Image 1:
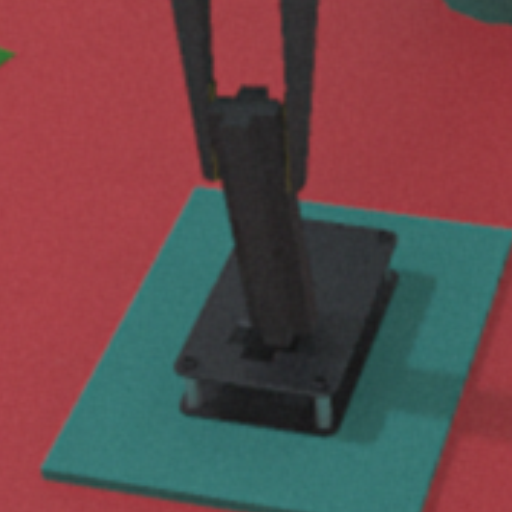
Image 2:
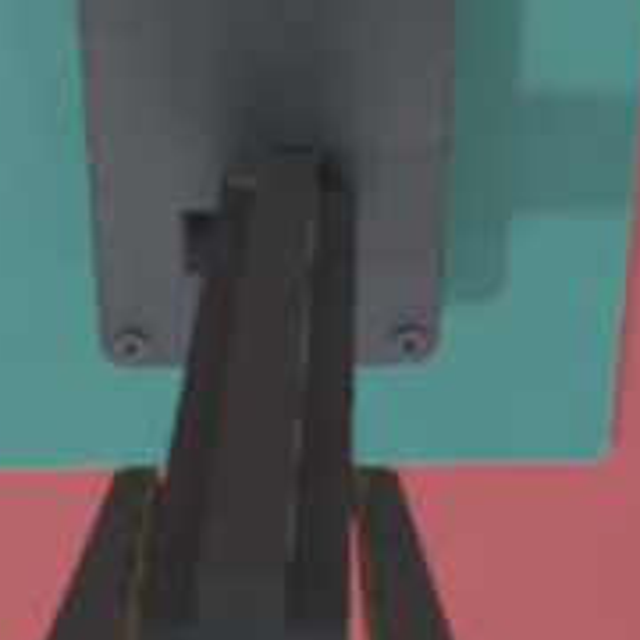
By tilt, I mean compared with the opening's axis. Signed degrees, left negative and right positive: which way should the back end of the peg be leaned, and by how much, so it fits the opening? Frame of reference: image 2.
+4°
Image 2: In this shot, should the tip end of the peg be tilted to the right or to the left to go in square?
It should be tilted to the left.
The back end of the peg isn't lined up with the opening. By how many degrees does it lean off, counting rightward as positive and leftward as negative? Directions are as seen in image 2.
-4°
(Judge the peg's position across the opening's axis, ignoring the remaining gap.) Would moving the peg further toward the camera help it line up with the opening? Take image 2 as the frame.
No
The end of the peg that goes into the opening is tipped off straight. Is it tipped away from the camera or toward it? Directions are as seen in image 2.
toward
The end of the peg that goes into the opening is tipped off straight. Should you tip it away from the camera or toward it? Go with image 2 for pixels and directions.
away
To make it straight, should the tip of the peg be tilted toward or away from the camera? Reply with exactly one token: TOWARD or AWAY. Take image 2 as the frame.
AWAY
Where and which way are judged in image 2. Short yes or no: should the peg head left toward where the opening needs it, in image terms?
Yes
